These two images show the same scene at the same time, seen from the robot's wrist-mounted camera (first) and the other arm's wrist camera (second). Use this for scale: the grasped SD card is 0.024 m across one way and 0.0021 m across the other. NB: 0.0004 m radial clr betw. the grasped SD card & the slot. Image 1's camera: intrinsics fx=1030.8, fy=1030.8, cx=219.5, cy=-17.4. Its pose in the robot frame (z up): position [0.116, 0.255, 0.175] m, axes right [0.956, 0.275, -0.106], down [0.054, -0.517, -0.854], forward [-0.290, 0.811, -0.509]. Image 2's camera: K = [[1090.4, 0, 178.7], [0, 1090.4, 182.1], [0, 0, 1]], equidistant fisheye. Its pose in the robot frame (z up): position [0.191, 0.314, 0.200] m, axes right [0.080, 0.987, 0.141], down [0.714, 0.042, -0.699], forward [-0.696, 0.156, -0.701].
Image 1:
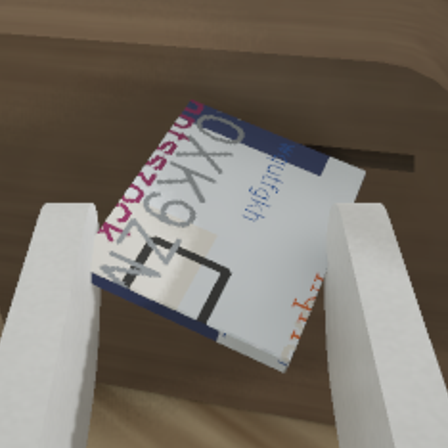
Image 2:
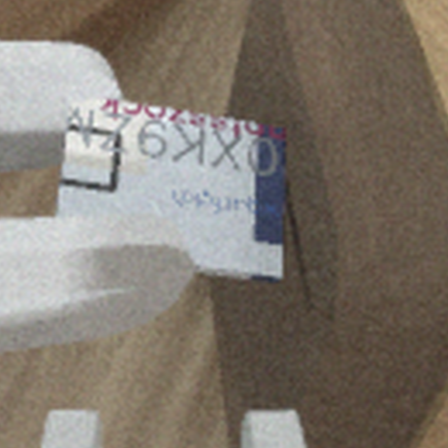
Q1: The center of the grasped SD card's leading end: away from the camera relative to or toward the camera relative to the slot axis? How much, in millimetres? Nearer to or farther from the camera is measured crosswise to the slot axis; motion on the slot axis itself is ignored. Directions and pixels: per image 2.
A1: away, 0.7 mm
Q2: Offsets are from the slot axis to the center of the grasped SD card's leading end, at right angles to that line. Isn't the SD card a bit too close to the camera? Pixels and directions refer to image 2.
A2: No
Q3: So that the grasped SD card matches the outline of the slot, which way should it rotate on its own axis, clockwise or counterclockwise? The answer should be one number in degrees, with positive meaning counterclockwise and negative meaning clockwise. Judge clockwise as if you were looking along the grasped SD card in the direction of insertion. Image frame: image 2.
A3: 17
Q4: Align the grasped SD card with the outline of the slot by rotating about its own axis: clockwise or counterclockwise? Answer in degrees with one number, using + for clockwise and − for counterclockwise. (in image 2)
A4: -17
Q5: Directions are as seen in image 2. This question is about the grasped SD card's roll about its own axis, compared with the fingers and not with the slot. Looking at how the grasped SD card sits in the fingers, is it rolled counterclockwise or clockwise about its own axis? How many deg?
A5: clockwise, 12°
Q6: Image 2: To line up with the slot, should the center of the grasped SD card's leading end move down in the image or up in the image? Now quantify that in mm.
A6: down, 6.0 mm
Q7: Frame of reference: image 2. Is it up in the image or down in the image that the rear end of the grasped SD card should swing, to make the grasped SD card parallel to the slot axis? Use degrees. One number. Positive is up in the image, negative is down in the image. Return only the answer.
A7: -6
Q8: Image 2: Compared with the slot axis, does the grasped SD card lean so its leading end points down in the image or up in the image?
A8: down
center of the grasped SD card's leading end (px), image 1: [275, 140]
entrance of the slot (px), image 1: [318, 154]
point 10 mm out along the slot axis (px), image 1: [301, 207]
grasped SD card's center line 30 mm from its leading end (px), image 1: [185, 304]
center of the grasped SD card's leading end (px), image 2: [282, 203]
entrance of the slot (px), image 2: [297, 246]
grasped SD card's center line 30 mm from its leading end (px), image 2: [75, 171]
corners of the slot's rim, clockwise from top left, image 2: [287, 177], [313, 307], [308, 320], [283, 190]
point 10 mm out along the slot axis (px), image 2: [229, 243]
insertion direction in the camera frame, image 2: [0.99, 0.04, 0.16]
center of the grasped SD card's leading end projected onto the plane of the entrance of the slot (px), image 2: [297, 204]
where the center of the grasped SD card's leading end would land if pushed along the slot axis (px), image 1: [279, 128]
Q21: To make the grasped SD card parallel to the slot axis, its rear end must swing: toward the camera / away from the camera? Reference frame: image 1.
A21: away
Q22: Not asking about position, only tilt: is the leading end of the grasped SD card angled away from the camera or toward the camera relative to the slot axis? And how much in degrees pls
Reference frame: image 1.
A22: away, 3°
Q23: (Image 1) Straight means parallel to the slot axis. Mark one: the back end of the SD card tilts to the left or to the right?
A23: left
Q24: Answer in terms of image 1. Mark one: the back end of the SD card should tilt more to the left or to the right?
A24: right
